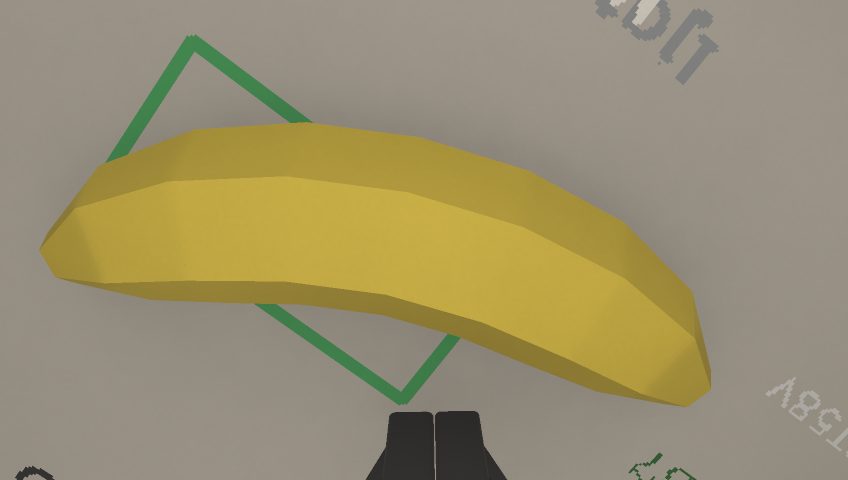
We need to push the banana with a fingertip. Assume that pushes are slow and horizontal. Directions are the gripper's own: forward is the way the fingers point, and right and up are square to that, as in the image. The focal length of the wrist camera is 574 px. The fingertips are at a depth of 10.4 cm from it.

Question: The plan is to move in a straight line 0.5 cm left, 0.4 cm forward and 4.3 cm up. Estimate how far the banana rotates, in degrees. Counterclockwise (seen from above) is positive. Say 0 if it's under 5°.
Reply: 17
